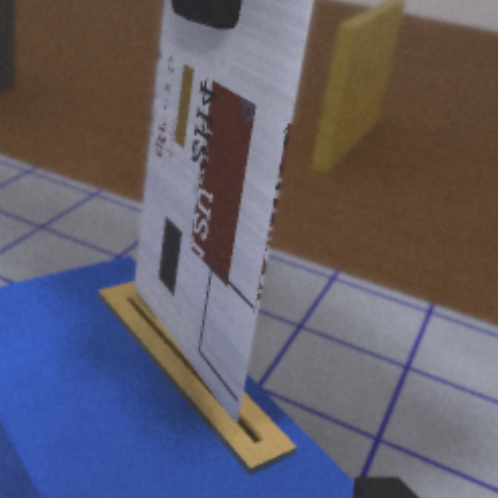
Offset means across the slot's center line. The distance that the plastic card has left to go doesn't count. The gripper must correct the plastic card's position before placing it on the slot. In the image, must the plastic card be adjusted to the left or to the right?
To the right
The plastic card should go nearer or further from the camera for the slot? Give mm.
Nearer, 2 mm.
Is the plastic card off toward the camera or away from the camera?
away from the camera
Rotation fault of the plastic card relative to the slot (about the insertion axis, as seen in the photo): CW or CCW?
CW
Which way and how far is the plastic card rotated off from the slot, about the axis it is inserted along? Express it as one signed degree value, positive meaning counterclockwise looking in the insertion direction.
-7.8°
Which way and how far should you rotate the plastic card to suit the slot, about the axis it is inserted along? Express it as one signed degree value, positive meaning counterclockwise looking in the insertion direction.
+7.8°
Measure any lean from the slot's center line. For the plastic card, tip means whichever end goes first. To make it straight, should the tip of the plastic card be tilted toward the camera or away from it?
The tip should be tilted 4.2° away from the camera.
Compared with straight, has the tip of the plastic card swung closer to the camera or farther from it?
closer
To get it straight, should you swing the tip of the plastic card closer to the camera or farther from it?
farther
